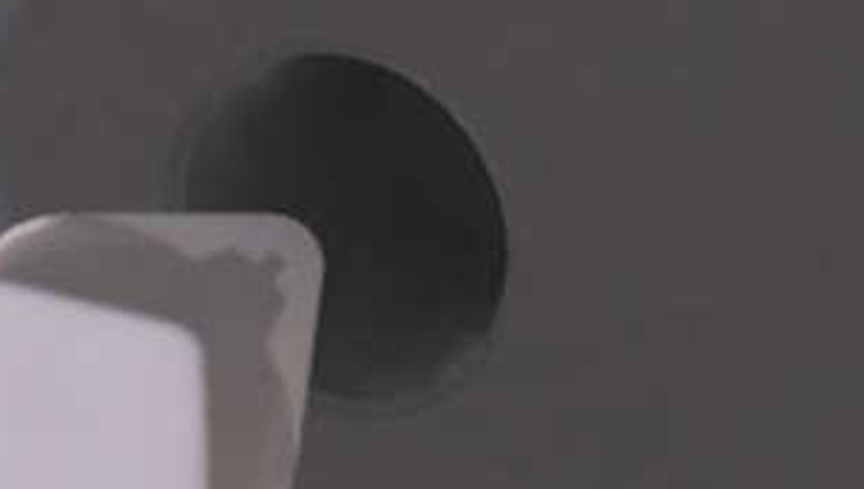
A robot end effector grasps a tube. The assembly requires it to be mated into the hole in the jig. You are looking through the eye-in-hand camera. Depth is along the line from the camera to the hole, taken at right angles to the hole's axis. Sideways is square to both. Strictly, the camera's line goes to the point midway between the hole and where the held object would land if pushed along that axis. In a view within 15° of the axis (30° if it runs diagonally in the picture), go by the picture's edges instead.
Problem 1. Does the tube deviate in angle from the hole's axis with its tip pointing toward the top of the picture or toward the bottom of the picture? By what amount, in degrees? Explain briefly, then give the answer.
Tip at (282, 257)
10 mm back along its center line: (202, 328)
If it were straight, that would be at (199, 318)
The difference has a component of 9.3 px toward the bottom of the picture
At about 17.49 px/mm, that's 9.3 / 17.49 = 0.5 mm
Its back end leans asin(0.5 / 10) = 3° that way, so its tip points toward the top of the picture
So: 3 deg up
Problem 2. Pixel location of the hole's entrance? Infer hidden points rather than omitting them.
(332, 240)
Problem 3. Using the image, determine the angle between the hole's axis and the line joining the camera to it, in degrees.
34
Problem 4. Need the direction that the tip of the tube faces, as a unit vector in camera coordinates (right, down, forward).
[0.51, -0.55, 0.66]
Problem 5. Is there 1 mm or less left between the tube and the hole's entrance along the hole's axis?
no
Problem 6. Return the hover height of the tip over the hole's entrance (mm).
5.1
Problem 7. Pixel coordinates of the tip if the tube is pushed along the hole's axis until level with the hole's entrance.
(320, 229)
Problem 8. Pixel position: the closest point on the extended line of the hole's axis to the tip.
(293, 269)
